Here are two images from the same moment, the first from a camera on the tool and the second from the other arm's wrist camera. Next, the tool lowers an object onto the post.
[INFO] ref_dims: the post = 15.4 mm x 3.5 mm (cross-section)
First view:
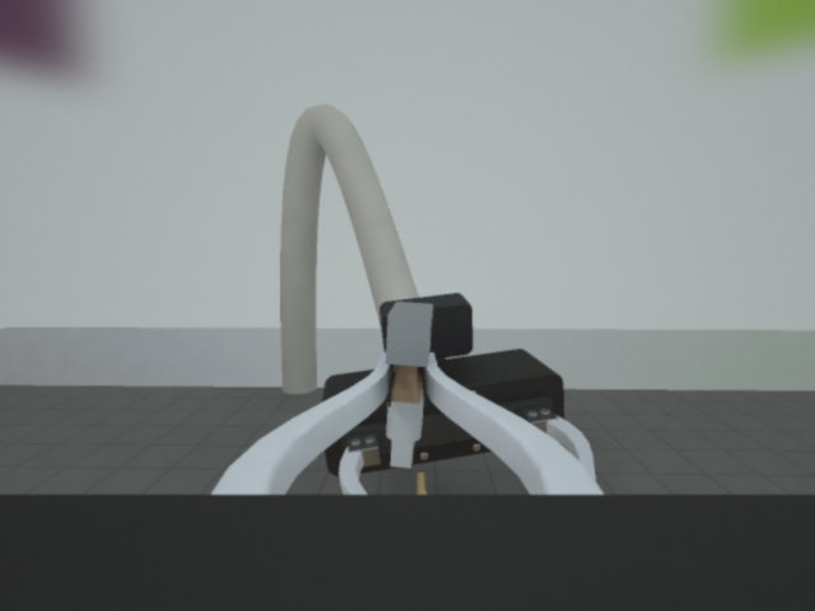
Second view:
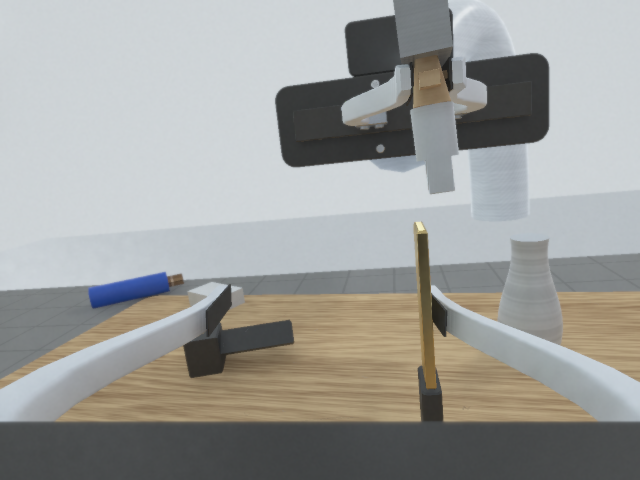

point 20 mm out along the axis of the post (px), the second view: [416, 164]
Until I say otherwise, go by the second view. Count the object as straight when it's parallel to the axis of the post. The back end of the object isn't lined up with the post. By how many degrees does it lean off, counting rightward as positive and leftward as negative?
-3.8°
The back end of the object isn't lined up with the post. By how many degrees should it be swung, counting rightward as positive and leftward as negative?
+3.8°
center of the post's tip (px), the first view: [421, 481]
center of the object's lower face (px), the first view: [403, 453]
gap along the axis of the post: 11.0 mm
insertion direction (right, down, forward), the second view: [0.11, 0.97, 0.22]
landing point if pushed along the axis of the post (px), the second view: [442, 224]
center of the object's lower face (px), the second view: [440, 190]
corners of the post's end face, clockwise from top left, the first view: [417, 471], [424, 471], [426, 491], [418, 491]
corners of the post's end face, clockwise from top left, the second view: [414, 222], [422, 221], [426, 230], [417, 231]
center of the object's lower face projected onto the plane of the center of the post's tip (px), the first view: [403, 481]
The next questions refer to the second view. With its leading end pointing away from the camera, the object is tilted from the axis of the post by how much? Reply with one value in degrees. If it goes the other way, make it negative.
-3.0
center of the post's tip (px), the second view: [419, 225]
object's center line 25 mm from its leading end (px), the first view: [407, 391]
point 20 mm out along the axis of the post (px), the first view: [421, 431]
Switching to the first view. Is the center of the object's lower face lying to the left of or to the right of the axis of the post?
left
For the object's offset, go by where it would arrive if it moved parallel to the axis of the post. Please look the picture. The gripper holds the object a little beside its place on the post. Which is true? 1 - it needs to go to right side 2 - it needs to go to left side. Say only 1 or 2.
1
